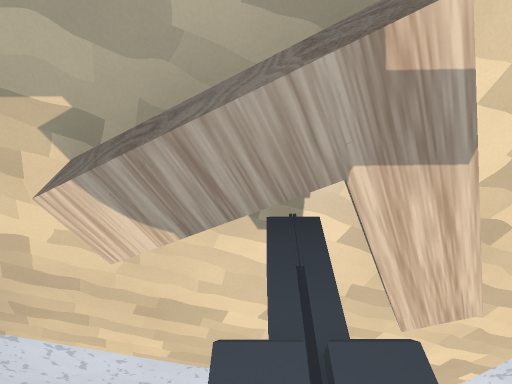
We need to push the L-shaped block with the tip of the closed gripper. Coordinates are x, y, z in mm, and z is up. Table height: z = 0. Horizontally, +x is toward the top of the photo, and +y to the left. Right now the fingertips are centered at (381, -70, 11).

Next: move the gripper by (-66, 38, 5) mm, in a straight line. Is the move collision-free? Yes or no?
Yes

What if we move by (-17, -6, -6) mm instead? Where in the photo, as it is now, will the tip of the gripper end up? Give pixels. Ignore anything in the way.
(300, 259)

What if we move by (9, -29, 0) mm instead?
(384, 220)

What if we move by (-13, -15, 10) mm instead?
(335, 288)
